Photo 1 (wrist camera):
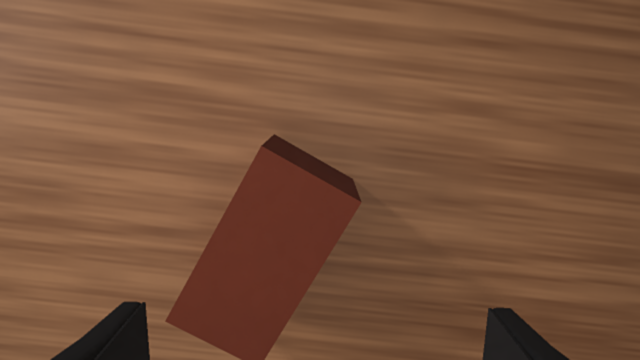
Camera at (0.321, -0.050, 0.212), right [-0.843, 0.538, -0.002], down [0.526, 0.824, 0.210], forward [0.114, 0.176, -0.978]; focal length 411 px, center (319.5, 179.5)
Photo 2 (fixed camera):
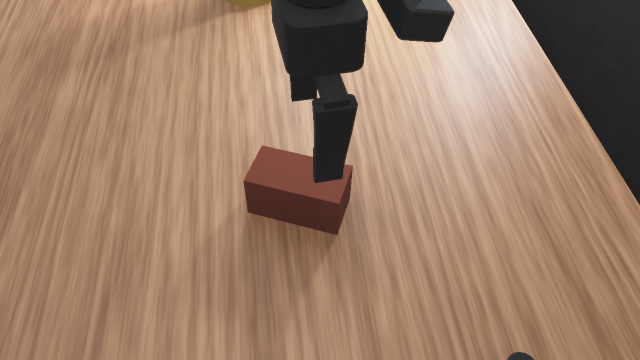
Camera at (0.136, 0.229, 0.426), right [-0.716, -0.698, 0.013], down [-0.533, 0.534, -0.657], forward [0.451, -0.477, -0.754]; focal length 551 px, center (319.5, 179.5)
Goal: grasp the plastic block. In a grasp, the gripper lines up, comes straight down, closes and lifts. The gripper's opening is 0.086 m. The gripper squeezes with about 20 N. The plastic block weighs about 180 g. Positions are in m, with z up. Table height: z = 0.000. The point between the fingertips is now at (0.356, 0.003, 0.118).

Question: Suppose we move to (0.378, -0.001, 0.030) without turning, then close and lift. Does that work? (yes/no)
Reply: yes

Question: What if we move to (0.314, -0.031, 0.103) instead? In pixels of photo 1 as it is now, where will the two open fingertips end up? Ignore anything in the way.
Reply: (218, 133) and (543, 139)

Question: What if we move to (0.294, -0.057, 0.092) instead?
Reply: (234, 10) and (545, 16)
